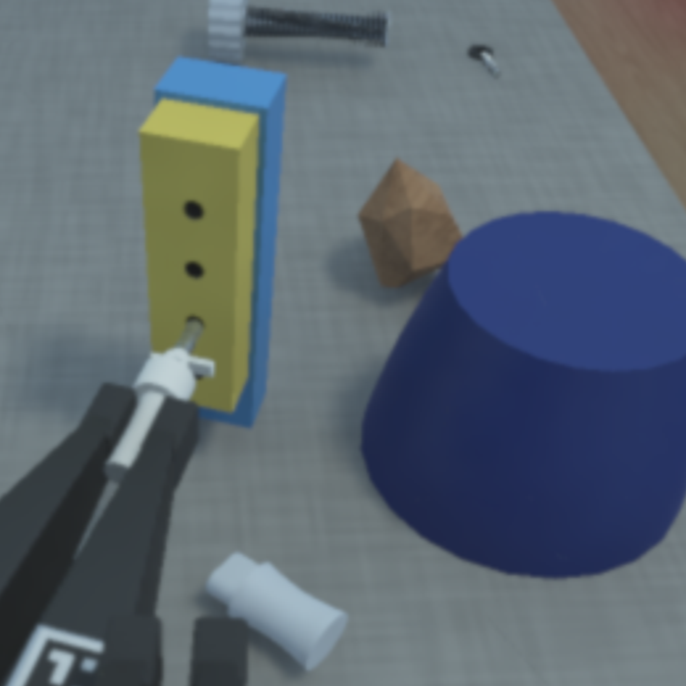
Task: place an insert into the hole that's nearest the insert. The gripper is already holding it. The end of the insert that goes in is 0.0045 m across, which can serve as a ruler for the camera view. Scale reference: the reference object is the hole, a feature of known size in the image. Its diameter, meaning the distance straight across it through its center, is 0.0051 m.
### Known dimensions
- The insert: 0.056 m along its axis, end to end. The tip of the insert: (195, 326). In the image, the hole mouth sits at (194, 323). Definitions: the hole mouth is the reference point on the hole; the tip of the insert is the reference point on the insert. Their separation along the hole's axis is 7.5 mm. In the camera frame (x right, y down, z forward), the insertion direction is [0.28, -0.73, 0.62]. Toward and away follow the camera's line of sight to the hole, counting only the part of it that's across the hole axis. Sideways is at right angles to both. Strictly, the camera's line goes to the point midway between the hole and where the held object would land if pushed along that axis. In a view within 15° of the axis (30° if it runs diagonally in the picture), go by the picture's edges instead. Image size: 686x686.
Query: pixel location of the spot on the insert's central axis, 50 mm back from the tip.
(128, 457)
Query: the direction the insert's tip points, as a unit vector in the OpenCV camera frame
[0.28, -0.73, 0.62]
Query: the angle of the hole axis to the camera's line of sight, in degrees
42°
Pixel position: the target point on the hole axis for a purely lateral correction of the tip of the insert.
(186, 340)
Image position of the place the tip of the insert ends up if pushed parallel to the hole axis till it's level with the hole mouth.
(203, 309)
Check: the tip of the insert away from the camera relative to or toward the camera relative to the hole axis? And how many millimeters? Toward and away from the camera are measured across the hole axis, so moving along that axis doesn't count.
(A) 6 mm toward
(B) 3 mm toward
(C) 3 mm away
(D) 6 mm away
A
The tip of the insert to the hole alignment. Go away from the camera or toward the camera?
Away
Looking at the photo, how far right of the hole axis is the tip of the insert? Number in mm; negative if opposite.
0
